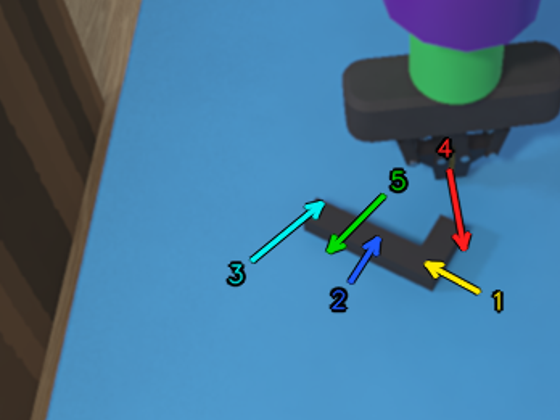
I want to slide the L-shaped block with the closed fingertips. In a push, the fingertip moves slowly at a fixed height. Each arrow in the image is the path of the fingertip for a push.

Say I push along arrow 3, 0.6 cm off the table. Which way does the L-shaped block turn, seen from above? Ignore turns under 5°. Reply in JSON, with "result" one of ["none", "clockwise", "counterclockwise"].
{"result": "clockwise"}

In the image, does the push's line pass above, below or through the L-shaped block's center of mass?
Above it

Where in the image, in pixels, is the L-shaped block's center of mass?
(389, 243)

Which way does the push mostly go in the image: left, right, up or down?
right

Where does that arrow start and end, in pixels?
From (252, 259) to (321, 203)
